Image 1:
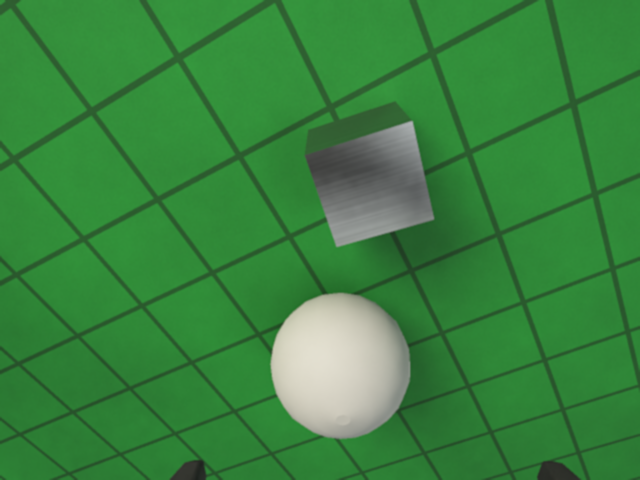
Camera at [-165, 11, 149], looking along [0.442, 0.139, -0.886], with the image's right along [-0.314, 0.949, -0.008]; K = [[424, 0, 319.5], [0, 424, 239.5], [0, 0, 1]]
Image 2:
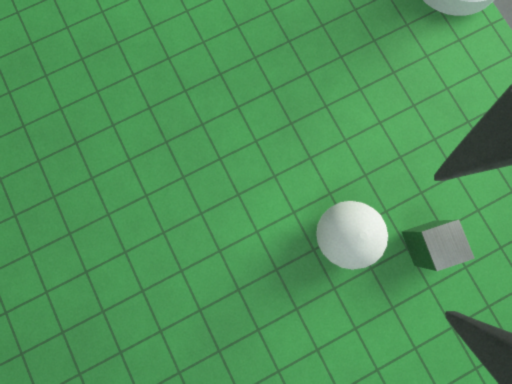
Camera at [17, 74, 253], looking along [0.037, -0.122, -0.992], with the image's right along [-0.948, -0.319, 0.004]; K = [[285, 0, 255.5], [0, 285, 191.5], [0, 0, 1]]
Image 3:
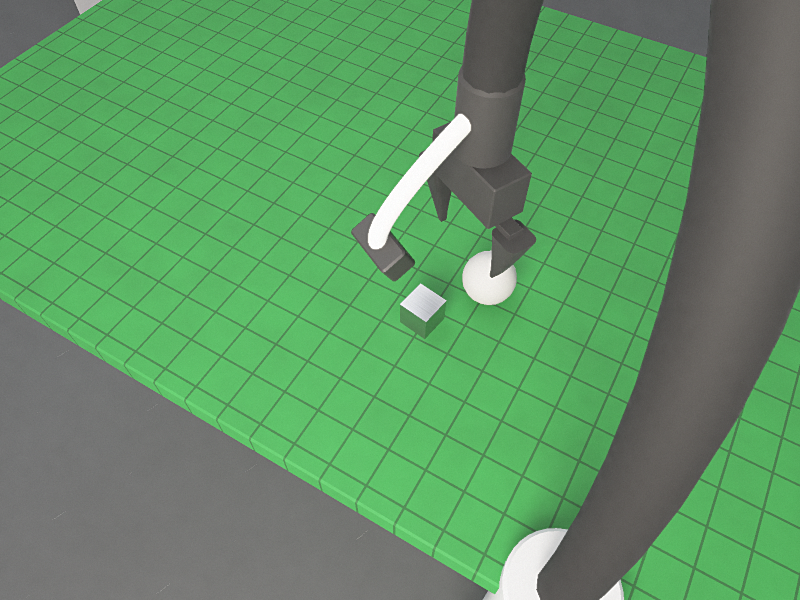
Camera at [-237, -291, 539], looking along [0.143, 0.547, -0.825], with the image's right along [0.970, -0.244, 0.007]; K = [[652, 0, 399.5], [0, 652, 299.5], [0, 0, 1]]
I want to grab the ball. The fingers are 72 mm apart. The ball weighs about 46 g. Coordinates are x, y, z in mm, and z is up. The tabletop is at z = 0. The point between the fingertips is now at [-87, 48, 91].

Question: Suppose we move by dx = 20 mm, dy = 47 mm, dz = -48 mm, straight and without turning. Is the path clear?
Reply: No.
